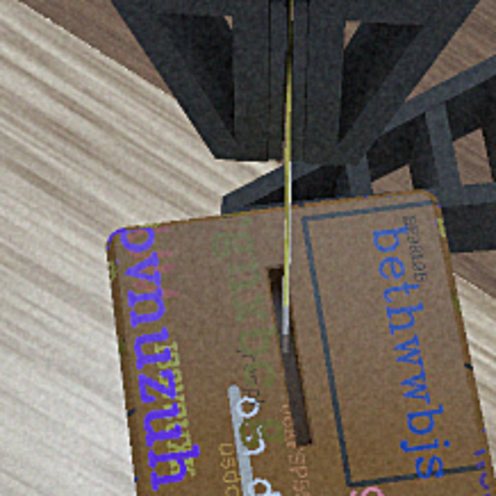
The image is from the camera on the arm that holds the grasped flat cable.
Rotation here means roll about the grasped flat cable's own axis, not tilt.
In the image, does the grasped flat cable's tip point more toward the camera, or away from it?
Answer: Away
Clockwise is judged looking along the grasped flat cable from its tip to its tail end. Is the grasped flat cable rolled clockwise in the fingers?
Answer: Yes
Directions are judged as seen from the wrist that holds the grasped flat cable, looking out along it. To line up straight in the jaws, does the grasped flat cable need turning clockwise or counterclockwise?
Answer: Clockwise
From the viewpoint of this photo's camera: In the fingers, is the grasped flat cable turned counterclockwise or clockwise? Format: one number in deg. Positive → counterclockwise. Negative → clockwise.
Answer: 2
